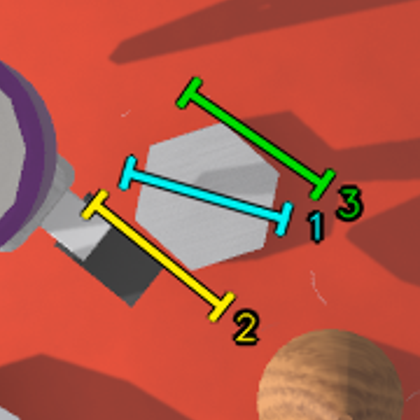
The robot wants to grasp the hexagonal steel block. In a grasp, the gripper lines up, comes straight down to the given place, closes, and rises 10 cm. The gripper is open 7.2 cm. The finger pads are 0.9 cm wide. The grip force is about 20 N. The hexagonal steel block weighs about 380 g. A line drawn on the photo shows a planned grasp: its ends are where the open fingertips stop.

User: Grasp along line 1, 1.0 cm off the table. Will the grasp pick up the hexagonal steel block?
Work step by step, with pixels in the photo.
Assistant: Open fingertips: (127, 172) and (284, 219)
Way in: clear.
The fingers overlap it by 0.7 cm from their tips.
Width at the pads: 5.7 cm
Once gripped, the pads press on it about 5° from head-on.
Weight: about 380 g
Center of mass: (205, 195), 0.1 cm horizontally from the middle of where it's gripped
The pads can hold that.
Answer: Yes
